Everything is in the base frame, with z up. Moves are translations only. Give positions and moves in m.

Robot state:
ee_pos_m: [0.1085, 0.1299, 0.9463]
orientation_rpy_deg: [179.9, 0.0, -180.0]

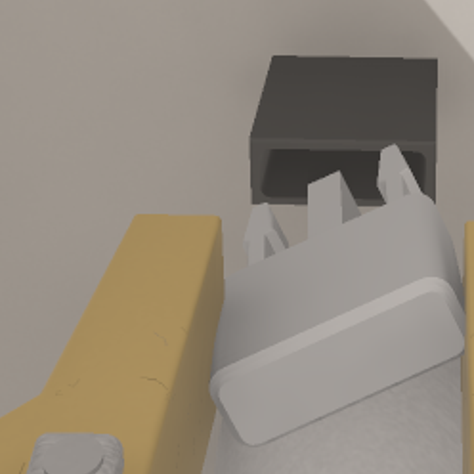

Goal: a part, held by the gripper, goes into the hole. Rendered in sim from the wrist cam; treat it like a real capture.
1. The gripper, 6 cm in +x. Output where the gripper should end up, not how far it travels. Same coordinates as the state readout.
[0.1685, 0.1299, 0.9463]
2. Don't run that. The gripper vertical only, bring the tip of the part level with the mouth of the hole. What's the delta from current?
[0.0000, 0.0000, -0.0165]
